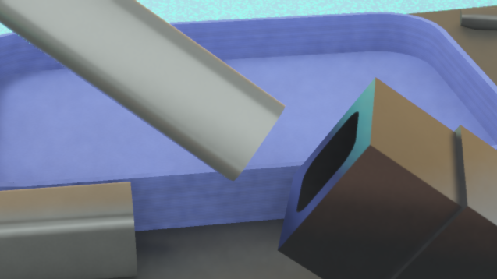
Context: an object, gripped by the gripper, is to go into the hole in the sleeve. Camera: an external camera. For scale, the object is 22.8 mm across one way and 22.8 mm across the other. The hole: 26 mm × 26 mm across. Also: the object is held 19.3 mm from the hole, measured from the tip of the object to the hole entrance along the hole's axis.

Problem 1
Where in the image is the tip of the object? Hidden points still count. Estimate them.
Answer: [255, 143]

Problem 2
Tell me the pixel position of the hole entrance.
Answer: [327, 161]

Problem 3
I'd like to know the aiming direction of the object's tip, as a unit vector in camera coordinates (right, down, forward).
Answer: [0.82, 0.56, 0.15]

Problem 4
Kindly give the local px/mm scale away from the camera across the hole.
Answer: 0.9

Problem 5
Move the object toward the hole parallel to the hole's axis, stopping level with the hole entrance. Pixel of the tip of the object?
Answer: [316, 183]

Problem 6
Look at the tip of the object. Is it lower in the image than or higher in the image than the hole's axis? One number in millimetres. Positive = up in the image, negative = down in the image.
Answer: -6.4

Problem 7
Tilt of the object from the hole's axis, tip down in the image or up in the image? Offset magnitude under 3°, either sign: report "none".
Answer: none

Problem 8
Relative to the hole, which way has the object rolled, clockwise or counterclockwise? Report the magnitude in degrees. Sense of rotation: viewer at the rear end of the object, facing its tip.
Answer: Counterclockwise, 32°

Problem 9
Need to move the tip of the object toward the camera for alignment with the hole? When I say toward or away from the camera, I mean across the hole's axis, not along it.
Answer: No

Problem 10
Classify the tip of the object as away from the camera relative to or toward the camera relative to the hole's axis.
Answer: Toward

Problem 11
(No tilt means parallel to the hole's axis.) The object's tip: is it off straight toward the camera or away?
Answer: Toward, by 3°.

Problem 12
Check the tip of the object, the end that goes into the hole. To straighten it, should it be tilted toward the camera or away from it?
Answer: Away from it
